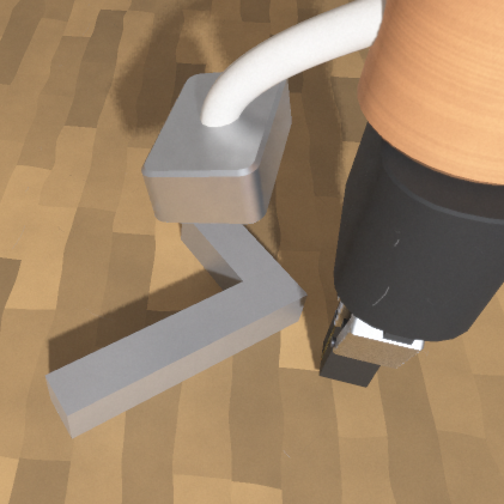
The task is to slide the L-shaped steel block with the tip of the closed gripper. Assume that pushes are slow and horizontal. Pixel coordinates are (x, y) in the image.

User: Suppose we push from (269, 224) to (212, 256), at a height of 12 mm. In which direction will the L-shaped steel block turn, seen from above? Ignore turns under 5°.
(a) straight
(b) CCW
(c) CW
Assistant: b
